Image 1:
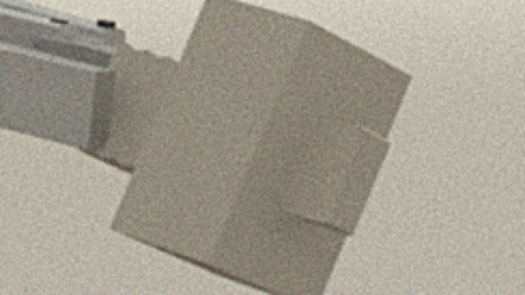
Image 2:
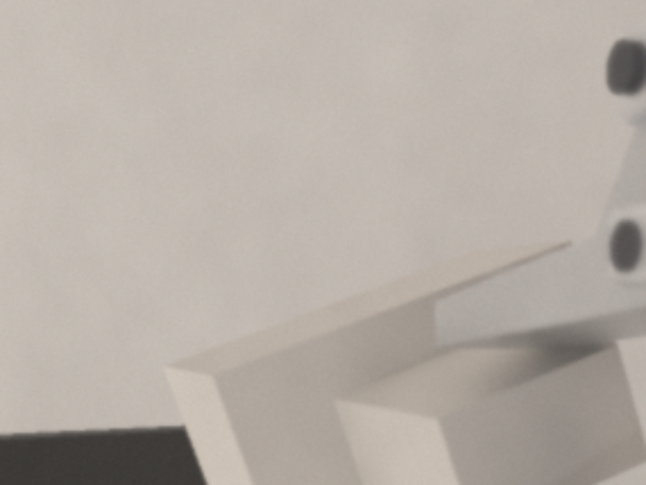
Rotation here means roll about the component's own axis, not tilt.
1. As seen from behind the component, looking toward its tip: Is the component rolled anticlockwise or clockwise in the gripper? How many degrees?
20° anticlockwise
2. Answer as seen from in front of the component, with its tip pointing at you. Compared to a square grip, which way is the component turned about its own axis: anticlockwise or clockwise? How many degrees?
20° clockwise
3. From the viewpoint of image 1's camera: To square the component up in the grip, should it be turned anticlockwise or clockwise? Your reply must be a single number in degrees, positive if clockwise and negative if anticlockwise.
-20
